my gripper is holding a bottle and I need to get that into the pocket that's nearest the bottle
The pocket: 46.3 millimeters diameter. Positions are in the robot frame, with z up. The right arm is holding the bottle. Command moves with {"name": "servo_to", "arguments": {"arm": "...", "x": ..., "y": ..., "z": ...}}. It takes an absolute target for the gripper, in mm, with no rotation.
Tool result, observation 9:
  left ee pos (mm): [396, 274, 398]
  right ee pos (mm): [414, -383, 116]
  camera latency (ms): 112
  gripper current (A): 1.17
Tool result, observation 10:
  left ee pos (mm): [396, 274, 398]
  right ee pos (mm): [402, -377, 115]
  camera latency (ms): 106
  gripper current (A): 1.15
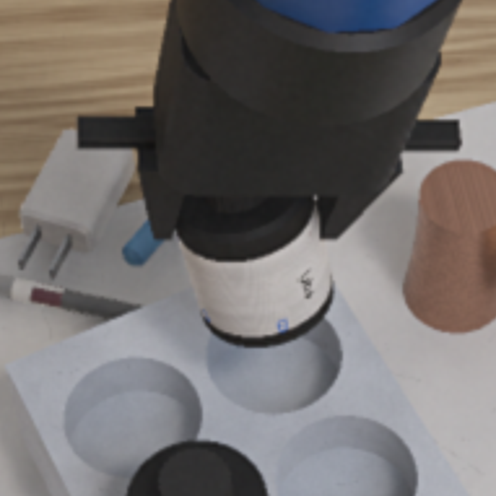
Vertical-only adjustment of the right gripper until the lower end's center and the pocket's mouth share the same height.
{"name": "servo_to", "arguments": {"arm": "right", "x": 402, "y": -377, "z": 83}}
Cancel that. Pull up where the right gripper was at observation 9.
[414, -383, 116]
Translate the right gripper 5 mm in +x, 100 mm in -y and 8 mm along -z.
{"name": "servo_to", "arguments": {"arm": "right", "x": 407, "y": -477, "z": 107}}
